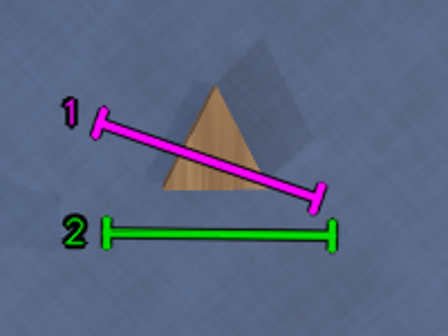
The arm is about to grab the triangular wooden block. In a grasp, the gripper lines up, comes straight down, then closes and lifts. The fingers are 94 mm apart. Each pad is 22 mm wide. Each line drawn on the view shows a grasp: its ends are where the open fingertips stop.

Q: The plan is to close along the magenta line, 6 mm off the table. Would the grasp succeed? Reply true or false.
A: true
